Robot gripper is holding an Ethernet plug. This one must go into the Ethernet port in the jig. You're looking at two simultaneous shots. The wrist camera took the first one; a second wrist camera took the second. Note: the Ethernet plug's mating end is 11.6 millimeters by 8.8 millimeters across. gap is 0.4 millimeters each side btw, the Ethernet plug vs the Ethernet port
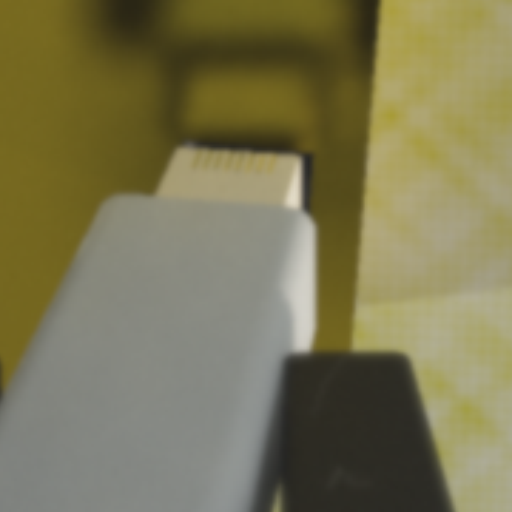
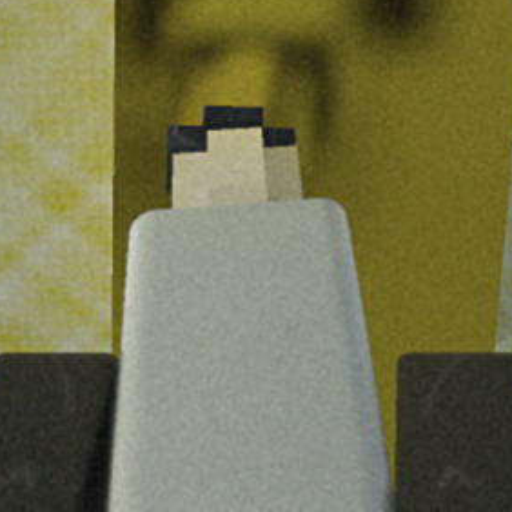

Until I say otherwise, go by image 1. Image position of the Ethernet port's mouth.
(246, 181)
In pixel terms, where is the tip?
(239, 182)
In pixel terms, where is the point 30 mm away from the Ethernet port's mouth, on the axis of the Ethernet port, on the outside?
(207, 375)
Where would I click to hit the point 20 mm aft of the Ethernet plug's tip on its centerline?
(196, 300)
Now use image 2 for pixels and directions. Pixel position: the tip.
(236, 179)
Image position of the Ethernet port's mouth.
(231, 160)
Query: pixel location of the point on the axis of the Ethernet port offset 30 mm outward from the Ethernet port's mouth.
(212, 353)
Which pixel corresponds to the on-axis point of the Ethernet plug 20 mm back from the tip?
(242, 303)
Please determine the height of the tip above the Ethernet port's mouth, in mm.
1.9
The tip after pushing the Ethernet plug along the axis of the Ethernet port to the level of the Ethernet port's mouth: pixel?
(237, 169)
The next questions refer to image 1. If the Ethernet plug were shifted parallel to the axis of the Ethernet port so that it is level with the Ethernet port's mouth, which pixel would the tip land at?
(241, 172)
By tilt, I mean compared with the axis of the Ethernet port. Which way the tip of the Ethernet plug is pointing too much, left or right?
It points too much to the right.
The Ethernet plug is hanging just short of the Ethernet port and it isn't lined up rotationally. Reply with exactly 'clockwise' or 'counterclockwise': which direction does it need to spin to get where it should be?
clockwise
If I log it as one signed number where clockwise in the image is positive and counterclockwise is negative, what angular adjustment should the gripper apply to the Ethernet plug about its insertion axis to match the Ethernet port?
4°
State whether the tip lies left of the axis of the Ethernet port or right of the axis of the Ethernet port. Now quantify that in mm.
0.7 mm left
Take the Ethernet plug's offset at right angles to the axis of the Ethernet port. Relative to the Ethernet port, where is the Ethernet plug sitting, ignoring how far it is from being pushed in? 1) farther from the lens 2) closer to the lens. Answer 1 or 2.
2
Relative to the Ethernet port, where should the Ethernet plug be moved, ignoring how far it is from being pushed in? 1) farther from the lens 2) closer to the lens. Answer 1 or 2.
1
